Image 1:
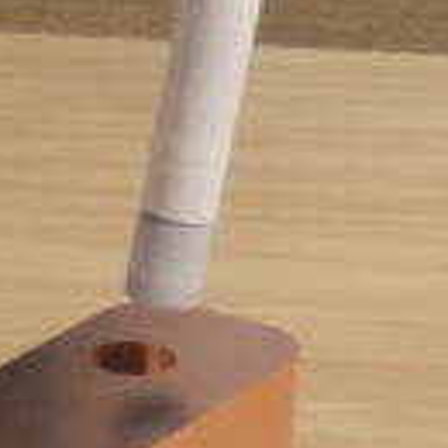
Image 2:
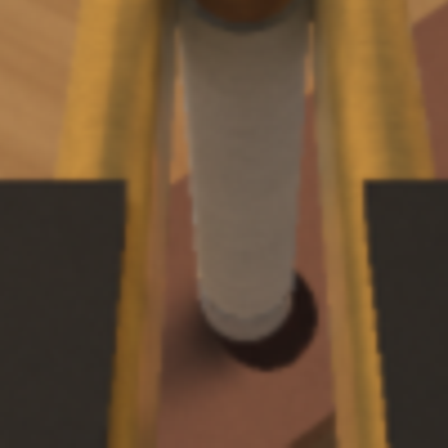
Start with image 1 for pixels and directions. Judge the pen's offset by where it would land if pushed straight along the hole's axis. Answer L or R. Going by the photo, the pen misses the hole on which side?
R
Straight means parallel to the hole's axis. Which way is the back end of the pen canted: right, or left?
It's canted right.
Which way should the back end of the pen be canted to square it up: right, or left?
It should be canted left.
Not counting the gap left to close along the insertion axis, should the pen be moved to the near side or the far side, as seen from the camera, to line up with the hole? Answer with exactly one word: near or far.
near
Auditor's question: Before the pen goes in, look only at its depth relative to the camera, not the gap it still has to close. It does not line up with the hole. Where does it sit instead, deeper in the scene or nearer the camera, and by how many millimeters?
Deeper in the scene, 1 mm
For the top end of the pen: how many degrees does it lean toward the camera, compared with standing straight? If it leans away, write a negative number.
-4°
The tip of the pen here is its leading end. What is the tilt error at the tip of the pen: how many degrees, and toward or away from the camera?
4° toward the camera
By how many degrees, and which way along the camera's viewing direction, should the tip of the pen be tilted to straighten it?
4° away from the camera
